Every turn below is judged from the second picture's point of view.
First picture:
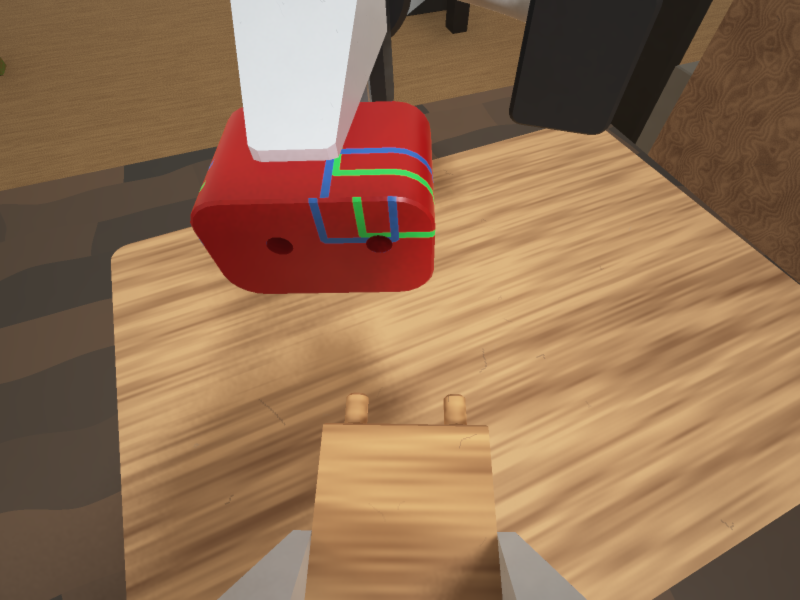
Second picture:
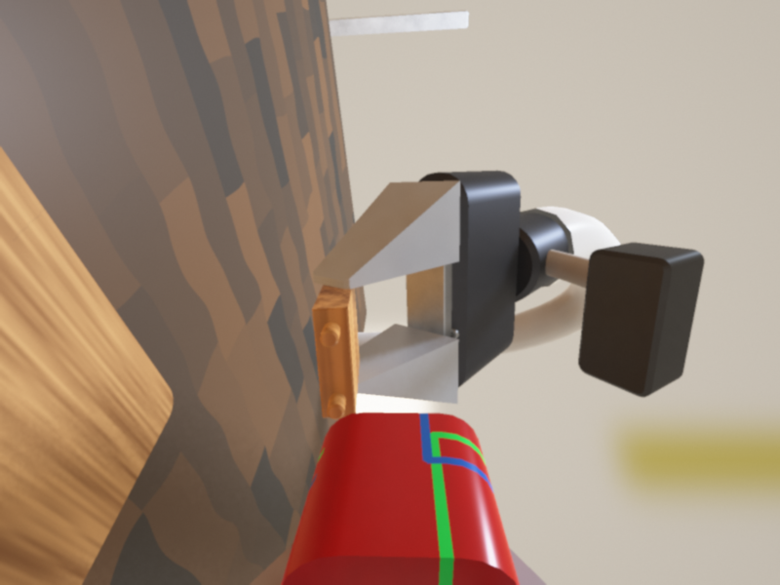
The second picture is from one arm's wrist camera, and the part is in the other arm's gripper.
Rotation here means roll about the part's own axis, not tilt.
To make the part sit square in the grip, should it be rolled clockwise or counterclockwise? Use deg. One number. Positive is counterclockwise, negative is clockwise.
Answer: 0.0
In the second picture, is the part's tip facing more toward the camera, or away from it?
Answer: toward
